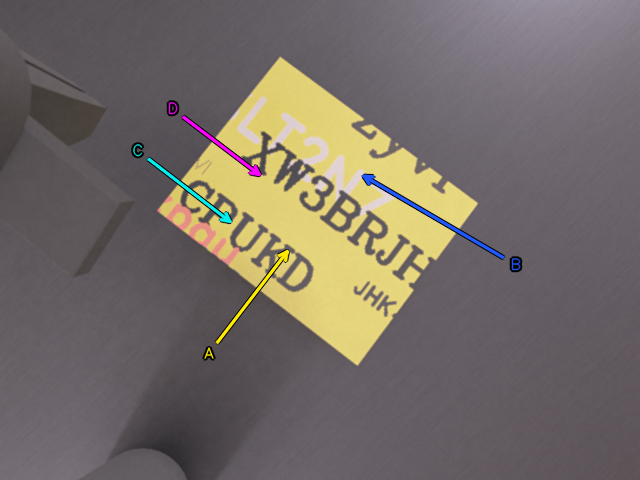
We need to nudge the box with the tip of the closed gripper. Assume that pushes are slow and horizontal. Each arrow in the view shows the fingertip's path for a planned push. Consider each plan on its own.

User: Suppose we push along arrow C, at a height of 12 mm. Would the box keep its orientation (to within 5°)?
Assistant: No.

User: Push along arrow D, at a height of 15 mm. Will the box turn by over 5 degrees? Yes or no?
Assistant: No

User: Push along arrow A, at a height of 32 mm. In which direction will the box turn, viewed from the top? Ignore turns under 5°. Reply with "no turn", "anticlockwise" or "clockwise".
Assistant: no turn
